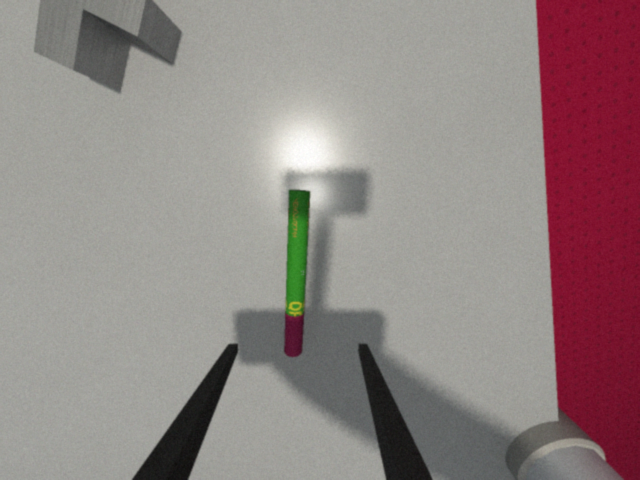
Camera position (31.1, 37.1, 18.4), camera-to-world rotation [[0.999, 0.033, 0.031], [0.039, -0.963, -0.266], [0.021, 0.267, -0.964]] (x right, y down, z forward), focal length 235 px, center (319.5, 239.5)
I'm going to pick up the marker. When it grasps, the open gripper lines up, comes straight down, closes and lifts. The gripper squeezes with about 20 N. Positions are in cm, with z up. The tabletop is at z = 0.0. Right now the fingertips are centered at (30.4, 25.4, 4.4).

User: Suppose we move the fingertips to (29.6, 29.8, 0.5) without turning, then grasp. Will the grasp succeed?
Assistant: Yes.

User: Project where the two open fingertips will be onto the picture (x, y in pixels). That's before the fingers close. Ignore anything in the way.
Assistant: (240, 267) and (345, 268)

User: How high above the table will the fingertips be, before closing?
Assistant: 0.5 cm

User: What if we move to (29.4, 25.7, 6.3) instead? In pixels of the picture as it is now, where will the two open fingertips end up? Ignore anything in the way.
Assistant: (211, 363) and (348, 363)

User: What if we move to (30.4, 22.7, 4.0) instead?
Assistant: (241, 373) and (354, 373)

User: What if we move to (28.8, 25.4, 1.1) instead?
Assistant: (231, 318) and (333, 319)
